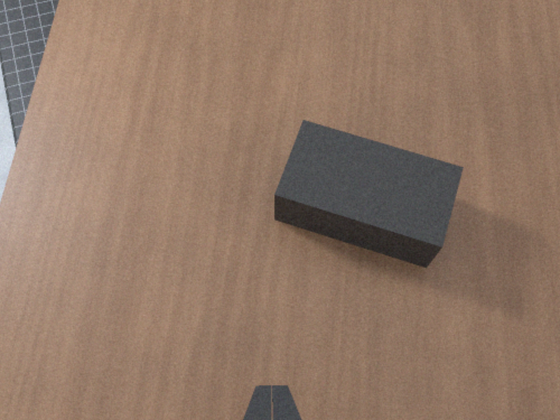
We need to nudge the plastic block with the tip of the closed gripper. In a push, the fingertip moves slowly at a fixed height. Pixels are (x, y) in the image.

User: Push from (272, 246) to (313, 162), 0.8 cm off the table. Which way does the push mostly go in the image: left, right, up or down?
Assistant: up

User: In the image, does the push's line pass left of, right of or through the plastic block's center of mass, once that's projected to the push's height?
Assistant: Left of it

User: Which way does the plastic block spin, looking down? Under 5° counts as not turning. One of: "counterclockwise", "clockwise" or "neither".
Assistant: clockwise
